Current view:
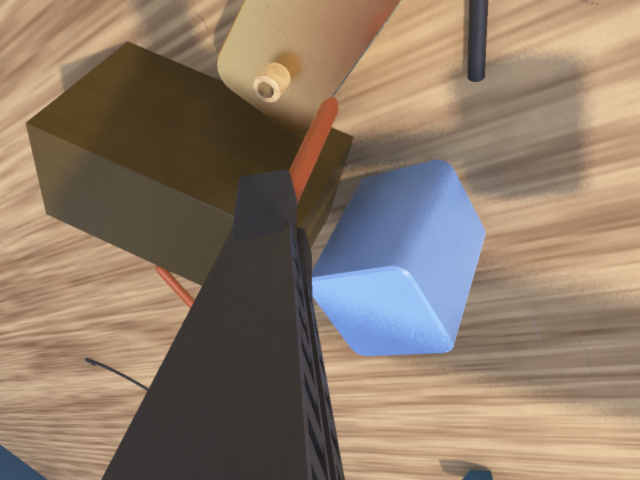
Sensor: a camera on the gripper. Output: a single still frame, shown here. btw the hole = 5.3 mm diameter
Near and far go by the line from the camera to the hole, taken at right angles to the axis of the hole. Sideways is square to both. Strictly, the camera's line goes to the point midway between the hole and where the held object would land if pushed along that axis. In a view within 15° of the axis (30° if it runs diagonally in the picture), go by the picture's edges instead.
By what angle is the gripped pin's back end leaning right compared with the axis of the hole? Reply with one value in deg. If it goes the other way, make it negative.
7
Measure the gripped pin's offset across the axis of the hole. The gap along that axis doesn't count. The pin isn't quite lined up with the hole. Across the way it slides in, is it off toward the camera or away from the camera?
toward
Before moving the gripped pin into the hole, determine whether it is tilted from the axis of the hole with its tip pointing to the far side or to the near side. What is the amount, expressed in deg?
4° to the near side
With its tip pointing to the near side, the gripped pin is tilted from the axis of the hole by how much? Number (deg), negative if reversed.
4
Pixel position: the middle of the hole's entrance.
(265, 90)
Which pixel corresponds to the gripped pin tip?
(332, 100)
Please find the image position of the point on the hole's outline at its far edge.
(261, 95)
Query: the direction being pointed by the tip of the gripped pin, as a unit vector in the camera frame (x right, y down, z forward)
[0.30, -0.77, 0.56]
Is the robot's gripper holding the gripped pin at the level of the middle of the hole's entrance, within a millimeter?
No
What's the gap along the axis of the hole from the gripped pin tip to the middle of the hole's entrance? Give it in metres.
0.0088 m
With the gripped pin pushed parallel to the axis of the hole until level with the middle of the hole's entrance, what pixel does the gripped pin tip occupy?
(344, 83)
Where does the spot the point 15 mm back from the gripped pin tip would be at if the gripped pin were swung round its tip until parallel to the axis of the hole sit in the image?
(310, 132)
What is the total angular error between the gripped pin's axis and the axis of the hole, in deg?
8
